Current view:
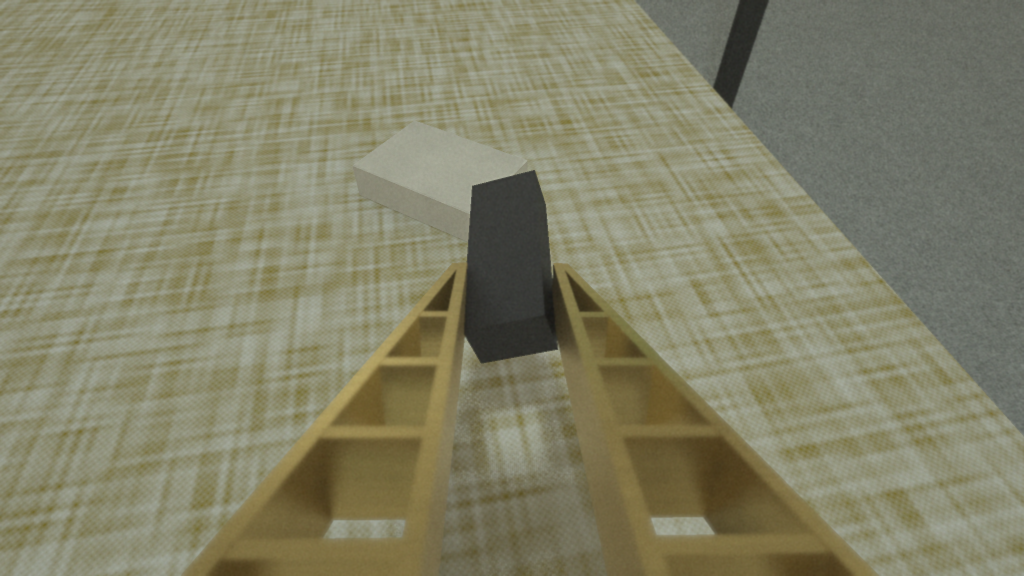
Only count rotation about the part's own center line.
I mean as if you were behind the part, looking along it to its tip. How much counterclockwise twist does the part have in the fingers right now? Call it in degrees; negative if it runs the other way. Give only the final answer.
+18
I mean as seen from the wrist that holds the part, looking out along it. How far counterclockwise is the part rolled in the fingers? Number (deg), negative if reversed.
+18
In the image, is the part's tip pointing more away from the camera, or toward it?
away
